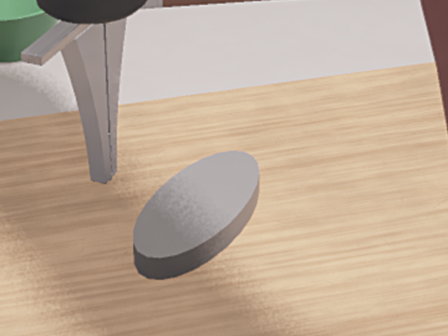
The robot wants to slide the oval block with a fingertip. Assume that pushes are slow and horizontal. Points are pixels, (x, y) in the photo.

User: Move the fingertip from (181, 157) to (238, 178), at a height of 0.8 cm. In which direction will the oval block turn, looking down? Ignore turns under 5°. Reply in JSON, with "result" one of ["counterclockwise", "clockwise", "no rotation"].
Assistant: {"result": "clockwise"}
